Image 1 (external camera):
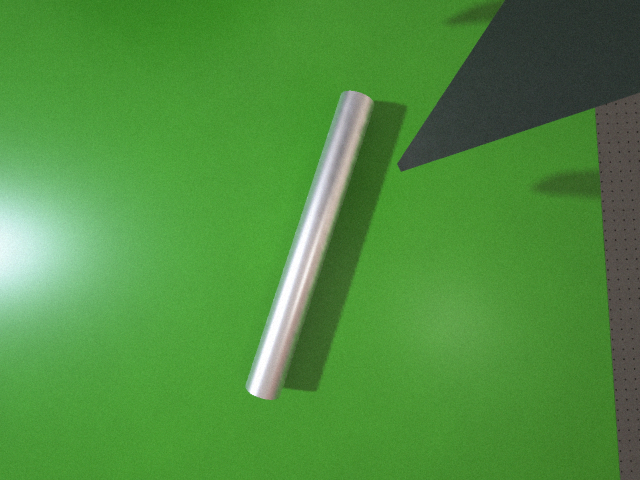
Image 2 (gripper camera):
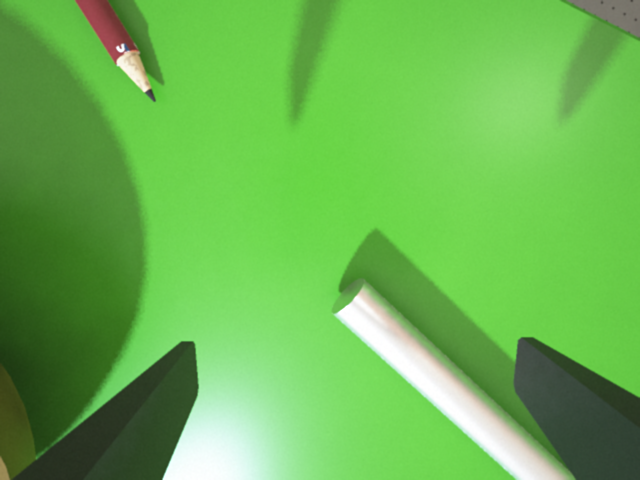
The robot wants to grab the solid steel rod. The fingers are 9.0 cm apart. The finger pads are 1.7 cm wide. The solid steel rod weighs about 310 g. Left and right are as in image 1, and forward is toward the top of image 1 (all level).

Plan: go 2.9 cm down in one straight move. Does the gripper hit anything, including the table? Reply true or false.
false
